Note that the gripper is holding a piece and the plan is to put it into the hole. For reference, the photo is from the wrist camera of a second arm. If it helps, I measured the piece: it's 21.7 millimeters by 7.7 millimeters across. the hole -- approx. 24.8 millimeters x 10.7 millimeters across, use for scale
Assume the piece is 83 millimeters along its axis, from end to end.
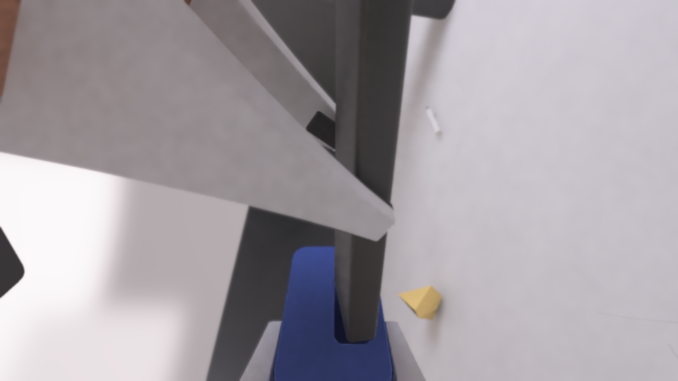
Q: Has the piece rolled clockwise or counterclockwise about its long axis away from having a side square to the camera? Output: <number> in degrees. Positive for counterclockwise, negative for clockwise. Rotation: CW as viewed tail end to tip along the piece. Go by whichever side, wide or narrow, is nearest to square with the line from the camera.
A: 14
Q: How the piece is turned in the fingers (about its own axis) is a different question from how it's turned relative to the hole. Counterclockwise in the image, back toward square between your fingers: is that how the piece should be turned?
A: No
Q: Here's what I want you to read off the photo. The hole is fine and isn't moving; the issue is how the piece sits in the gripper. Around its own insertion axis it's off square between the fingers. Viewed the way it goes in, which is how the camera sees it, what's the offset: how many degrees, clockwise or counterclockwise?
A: 9 degrees counterclockwise
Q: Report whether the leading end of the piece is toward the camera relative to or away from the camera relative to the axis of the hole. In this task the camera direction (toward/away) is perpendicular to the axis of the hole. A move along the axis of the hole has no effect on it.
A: toward
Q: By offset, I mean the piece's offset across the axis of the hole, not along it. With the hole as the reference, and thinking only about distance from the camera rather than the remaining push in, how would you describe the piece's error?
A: Closer to the camera than the target
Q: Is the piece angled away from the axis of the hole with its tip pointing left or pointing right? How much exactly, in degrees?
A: 0 deg
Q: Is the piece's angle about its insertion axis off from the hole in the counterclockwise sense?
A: Yes.
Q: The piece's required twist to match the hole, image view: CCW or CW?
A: CW
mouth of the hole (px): [351, 305]
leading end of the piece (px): [353, 305]
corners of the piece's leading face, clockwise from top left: [333, 278], [358, 275], [377, 338], [347, 343]
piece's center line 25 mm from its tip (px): [356, 235]
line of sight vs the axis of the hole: 40 deg
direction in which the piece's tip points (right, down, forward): [-0.01, 0.86, 0.51]
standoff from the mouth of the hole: 7.4 mm
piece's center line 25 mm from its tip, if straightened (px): [357, 235]
